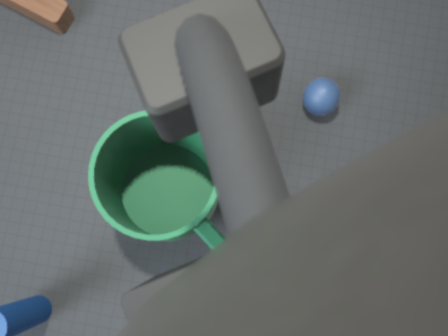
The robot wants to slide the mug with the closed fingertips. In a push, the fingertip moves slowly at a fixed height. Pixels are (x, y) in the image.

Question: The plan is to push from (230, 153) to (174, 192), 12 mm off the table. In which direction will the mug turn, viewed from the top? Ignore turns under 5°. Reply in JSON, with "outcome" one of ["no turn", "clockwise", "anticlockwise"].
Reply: {"outcome": "no turn"}
